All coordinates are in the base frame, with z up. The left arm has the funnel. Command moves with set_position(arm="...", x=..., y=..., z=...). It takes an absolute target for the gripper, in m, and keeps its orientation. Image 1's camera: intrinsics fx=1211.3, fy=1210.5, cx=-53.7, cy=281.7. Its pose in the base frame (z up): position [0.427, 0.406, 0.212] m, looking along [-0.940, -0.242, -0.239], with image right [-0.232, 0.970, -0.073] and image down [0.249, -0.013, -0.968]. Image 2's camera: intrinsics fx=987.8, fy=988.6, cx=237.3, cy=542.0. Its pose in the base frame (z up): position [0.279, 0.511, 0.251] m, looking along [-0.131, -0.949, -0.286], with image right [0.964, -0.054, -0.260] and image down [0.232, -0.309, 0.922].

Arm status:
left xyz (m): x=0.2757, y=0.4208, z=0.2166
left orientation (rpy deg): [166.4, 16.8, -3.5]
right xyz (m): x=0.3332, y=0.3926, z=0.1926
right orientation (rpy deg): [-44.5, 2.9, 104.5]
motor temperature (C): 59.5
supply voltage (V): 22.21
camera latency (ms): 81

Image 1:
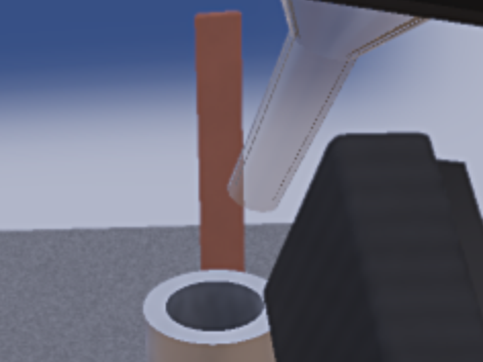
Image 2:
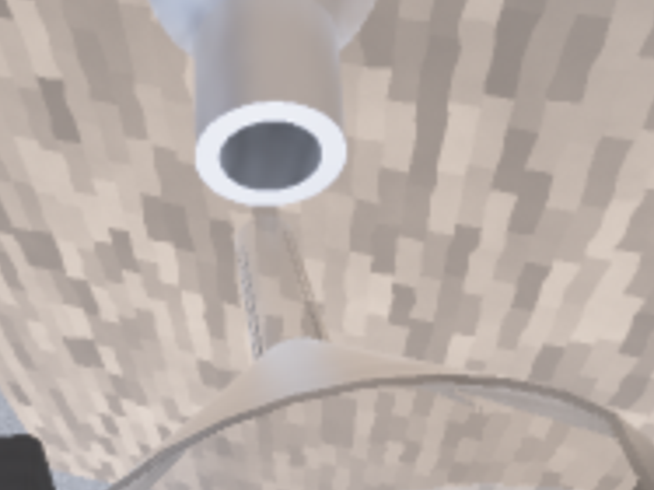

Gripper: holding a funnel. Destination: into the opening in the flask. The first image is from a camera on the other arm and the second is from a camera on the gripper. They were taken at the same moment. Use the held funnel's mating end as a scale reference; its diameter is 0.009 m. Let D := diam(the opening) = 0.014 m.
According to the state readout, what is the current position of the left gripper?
x=0.2757, y=0.4208, z=0.2166

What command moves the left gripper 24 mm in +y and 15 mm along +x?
set_position(arm="left", x=0.2907, y=0.4448, z=0.2166)

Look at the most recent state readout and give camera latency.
81 ms

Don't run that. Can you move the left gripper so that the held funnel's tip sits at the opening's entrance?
set_position(arm="left", x=0.2721, y=0.4152, z=0.2000)
